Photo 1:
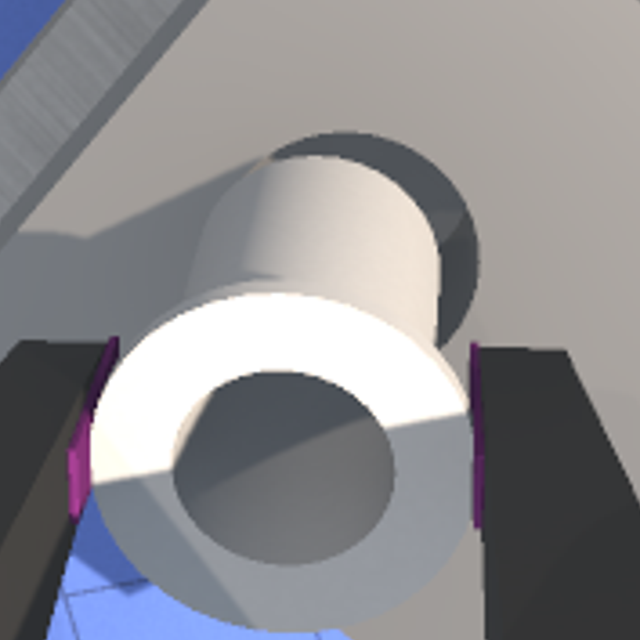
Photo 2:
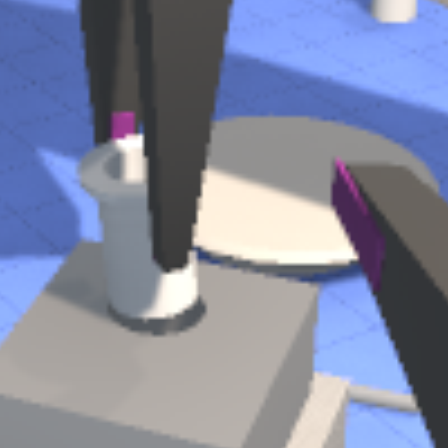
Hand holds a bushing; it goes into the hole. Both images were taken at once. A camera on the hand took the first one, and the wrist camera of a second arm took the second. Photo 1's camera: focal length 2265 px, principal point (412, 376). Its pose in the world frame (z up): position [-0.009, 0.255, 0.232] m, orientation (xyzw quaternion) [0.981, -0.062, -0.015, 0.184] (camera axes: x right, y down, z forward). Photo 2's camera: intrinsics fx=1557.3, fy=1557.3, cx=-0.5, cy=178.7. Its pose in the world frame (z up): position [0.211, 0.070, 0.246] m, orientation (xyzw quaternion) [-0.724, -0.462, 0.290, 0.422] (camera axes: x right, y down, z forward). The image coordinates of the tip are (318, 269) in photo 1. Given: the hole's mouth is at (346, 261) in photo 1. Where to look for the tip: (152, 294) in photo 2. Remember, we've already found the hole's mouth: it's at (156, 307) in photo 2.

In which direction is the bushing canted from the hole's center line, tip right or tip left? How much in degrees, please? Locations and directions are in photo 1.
right, 1°
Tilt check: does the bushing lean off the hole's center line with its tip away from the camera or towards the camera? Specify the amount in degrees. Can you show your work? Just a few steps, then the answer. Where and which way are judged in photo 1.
Tip at (318, 269)
30 mm back along its center line: (283, 467)
If it were straight, that would be at (296, 423)
The difference has a component of 46.1 px away from the camera
At about 14.76 px/mm, that's 46.1 / 14.76 = 3.1 mm
Its rear end leans asin(3.1 / 30) = 6° that way, so its tip points towards the camera
So: towards, 6°
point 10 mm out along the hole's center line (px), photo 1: (341, 305)
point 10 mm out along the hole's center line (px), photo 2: (157, 265)
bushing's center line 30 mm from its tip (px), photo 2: (139, 165)
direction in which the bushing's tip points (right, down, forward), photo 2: [0.13, 0.87, 0.47]
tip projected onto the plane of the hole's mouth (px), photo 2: (152, 302)
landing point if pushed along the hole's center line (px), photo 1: (319, 260)
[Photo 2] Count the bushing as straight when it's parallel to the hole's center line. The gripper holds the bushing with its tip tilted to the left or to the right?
The tip is tilted to the right.
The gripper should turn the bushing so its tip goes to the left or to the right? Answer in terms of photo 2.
So the tip goes to the left.
